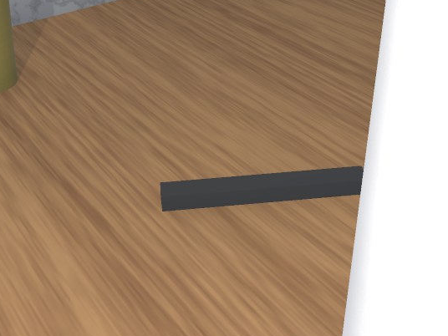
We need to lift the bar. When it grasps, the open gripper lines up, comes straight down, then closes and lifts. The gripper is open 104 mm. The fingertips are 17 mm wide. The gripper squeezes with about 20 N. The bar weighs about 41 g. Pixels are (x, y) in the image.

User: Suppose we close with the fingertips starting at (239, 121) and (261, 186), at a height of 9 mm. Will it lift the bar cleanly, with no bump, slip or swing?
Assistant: No
